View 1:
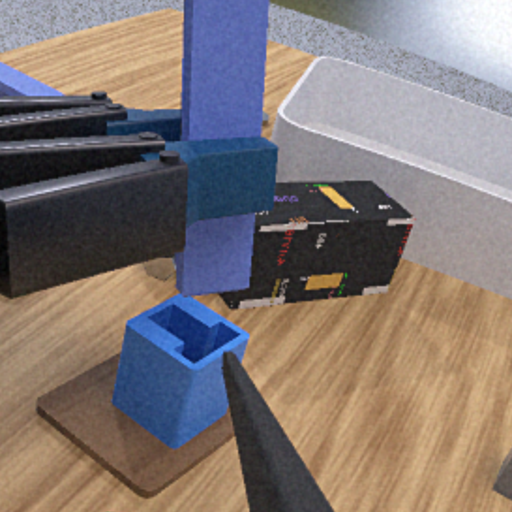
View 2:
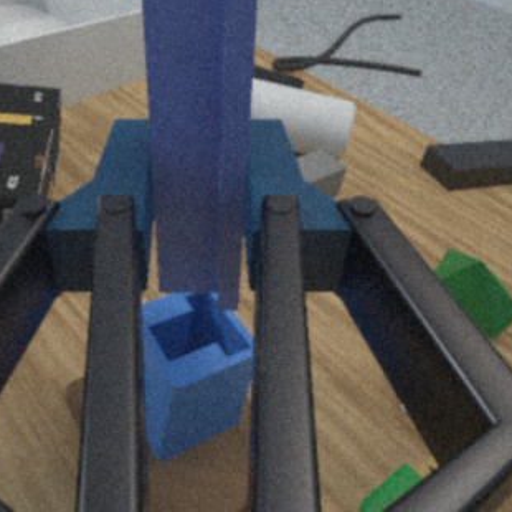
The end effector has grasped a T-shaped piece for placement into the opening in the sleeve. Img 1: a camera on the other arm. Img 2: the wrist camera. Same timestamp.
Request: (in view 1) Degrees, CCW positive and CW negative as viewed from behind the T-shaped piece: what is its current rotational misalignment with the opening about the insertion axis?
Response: -30.9°

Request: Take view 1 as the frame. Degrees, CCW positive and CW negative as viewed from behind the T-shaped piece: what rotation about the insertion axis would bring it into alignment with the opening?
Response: 30.9°

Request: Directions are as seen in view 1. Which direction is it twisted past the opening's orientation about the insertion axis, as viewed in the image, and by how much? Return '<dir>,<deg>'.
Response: clockwise,30.9

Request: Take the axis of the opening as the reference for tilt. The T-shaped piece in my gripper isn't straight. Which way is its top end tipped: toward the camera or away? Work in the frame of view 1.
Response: Away from the camera.

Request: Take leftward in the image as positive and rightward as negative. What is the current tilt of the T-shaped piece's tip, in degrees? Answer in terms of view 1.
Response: -9.1°

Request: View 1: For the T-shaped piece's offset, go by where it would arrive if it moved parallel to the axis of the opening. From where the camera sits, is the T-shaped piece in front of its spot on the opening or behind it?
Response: behind
